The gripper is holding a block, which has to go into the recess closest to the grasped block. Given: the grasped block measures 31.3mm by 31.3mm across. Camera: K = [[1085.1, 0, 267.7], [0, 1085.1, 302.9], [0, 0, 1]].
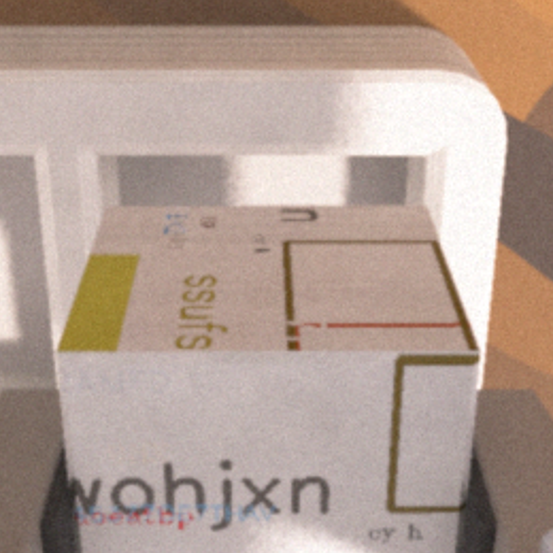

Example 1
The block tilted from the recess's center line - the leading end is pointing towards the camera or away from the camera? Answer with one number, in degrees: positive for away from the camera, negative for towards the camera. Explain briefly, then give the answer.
If it were straight, the block would be seen about 29° from end-on
It's seen about 29° from end-on
Its rear end leans 29 - 29 = 0°
=> 0
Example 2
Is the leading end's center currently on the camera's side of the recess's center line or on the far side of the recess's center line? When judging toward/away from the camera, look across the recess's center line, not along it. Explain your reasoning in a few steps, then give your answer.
Leading end at [266, 343], recess at [262, 310]
Gap along the axis ≈ 18.8 mm
Pushed straight in, it lands at [266, 268]
Its miss has a component of 42.0 px towards the camera
Scale that way ≈ 7.42 px/mm
Offset = 42.0 / 7.42 = 5.7 mm
=> Camera's side
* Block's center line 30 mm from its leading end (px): [268, 523]
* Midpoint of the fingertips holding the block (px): [268, 441]
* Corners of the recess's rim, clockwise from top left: [94, 160], [429, 160], [409, 441], [115, 441]
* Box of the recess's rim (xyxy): [94, 160, 429, 441]
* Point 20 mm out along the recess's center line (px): [261, 395]
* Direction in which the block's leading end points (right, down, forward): [-0.01, -0.45, 0.89]
